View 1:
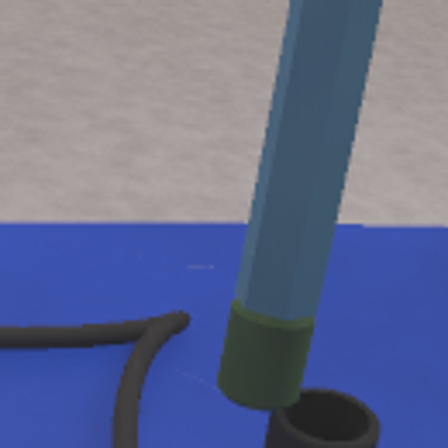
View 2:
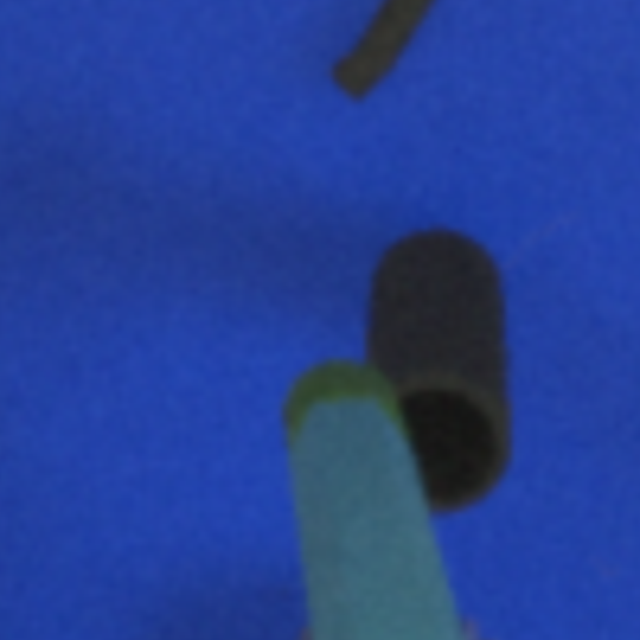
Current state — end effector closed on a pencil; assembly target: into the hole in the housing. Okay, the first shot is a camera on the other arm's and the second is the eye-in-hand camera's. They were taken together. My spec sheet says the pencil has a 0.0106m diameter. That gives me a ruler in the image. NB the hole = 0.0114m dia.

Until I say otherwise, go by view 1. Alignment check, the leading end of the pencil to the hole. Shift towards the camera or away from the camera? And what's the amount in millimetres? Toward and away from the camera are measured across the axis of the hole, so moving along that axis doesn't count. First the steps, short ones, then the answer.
View 1: leading end at [256, 395], hole at [327, 416]
View 2: leading end at [339, 410], hole at [434, 445]
Let g be the gap along the axis, d the offset away from view 1's camera, and s the offset to the right in view 1
s ≈ -9.4 mm
In view 1 it looks 0.5 mm out along the axis: 0.85 g + 0.53 d + 0.02 s = 0.5
In view 2 it looks -3.2 mm out along the axis: 0.37 g - 0.66 d + 0.65 s = -3.2
Solving: g = 2.6 mm, d = -2.9 mm
=> 2.9 mm away

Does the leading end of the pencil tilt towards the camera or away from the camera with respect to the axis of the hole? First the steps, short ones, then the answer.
Leading end at [256, 395]
30 mm back along its center line: [303, 167]
If it were straight, that would be at [298, 177]
The difference has a component of 12.3 px away from the camera
At about 3.18 px/mm, that's 12.3 / 3.18 = 3.9 mm
Its rear end leans asin(3.9 / 30) = 7° that way, so its leading end points towards the camera
=> Towards
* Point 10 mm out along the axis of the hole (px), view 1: [342, 349]
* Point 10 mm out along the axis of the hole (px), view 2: [434, 487]
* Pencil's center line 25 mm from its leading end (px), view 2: [357, 495]
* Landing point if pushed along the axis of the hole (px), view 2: [340, 400]
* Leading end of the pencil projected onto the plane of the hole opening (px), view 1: [252, 413]
